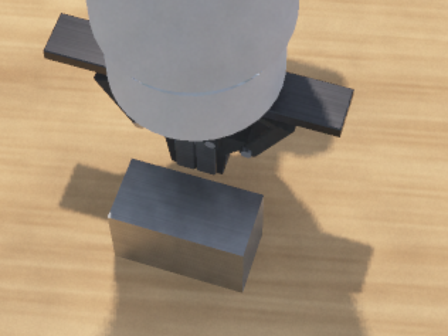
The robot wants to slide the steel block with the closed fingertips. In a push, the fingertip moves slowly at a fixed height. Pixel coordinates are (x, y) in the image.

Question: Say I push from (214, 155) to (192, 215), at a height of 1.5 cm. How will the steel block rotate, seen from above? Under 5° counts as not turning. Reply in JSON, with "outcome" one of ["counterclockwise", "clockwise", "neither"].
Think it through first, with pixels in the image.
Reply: In the image, it goes mostly down.
The center of mass is at (187, 226).
The push's line passes through the center of mass.
Pushing down, through the center of mass, slides it with almost no turn.
Answer: {"outcome": "neither"}
